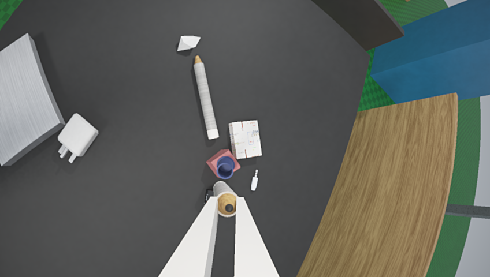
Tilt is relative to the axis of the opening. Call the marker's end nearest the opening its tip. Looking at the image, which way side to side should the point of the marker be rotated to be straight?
Right
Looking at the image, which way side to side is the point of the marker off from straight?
Left
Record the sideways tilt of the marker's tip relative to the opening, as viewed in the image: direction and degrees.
Left, 3°
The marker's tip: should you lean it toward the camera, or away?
toward
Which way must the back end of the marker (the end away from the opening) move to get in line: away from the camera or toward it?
Away from the camera
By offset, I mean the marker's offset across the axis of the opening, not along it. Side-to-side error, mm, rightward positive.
-3 mm
